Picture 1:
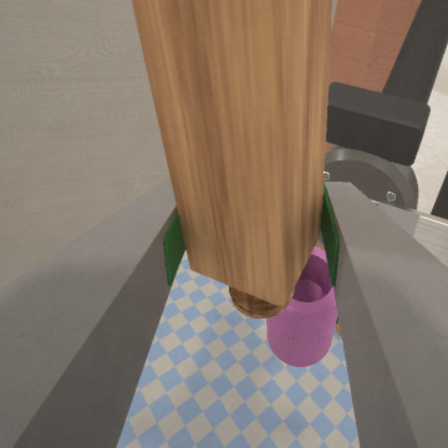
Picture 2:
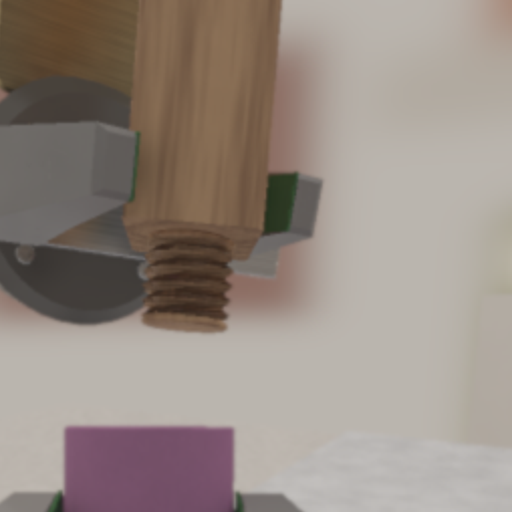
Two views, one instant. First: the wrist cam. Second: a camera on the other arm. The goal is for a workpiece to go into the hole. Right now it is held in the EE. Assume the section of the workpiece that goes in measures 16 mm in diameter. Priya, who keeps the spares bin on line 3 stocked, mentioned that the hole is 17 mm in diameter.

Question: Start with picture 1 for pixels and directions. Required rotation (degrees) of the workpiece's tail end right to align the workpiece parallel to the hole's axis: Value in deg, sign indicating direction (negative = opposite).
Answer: 2.7
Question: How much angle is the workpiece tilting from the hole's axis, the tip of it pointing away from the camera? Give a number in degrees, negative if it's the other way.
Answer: -5.0
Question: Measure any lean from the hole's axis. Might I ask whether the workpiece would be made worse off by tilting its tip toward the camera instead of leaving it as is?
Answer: Yes
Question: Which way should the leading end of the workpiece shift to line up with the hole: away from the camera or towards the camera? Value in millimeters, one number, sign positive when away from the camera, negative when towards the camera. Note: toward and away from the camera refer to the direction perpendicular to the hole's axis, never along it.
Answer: 15.9
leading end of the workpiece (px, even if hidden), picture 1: (262, 290)
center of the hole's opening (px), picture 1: (305, 276)
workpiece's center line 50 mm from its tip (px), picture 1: (248, 101)
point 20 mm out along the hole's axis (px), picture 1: (310, 234)
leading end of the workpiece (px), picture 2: (184, 327)
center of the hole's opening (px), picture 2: (150, 425)
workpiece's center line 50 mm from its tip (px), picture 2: (208, 28)
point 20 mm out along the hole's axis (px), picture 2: (150, 286)
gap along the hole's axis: 17.5 mm
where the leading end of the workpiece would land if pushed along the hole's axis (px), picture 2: (183, 426)
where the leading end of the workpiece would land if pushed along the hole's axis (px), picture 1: (262, 325)
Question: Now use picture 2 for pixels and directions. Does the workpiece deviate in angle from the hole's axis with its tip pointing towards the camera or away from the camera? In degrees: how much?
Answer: away, 3.8°
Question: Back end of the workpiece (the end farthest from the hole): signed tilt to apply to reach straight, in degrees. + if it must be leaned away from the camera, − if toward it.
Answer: 3.8°
